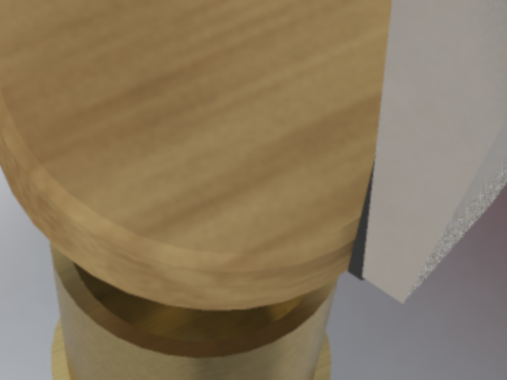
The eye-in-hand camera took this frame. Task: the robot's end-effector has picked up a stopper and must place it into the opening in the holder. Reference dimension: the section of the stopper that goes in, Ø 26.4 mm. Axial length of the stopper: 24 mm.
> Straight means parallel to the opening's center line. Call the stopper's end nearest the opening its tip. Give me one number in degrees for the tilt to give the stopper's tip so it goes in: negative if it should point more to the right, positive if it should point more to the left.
-5°

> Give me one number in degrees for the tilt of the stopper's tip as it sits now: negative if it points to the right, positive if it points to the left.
+5°

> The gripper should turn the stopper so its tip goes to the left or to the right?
So the tip goes to the right.

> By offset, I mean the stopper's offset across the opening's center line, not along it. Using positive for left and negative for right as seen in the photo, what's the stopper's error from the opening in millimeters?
+1 mm

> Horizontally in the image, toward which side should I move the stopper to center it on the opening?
The right.

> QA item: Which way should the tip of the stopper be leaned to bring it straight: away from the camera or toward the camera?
The tip should be leaned 10° toward the camera.

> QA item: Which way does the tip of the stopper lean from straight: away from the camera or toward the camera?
The tip leans 10° away from the camera.

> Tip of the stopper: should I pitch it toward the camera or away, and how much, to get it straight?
Toward, 10°
